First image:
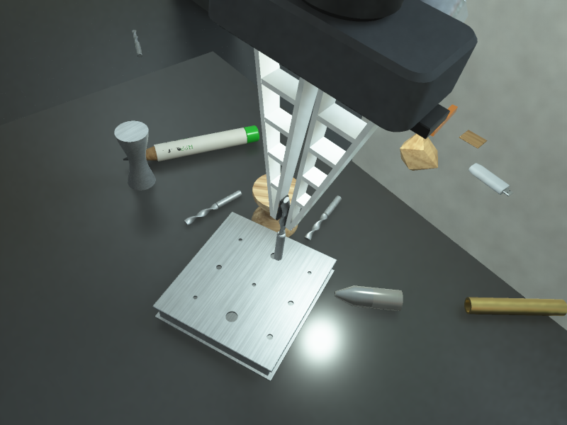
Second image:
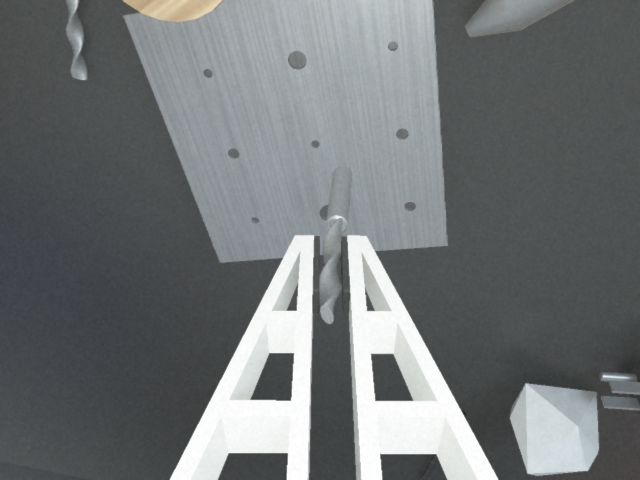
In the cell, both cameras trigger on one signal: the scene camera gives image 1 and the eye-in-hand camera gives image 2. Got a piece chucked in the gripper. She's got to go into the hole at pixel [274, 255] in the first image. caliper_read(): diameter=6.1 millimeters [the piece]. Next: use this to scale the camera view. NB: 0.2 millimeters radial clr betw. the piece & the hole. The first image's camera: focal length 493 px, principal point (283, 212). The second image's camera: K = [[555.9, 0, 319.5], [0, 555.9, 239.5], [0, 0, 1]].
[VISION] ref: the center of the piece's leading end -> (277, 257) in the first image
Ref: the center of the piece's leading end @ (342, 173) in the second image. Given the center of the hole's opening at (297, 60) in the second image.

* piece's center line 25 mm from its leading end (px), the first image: (281, 235)
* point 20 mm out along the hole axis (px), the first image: (275, 240)
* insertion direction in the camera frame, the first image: [-0.07, 0.66, 0.75]
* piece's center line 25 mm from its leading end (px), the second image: (337, 220)
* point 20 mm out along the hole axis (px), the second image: (288, 84)
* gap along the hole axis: 36.2 mm
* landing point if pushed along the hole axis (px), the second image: (350, 120)
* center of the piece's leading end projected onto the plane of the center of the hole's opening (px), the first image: (275, 285)
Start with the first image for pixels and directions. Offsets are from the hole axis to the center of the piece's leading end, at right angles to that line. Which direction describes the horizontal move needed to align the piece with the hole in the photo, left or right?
Left
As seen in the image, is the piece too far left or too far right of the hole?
Too far right
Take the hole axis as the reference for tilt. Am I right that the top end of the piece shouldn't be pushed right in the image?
Yes
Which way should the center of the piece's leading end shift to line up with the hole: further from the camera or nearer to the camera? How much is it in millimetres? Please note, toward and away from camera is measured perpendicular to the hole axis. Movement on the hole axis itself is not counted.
further, 28.1 mm
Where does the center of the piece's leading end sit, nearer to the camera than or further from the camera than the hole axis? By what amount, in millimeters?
nearer, 28.1 mm
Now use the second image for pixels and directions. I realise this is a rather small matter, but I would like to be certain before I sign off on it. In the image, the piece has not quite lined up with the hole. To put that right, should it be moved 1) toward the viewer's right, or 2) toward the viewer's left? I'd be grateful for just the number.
2
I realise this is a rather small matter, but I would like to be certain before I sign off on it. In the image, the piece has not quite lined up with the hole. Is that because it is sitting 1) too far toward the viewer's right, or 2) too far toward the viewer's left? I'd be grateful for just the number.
1
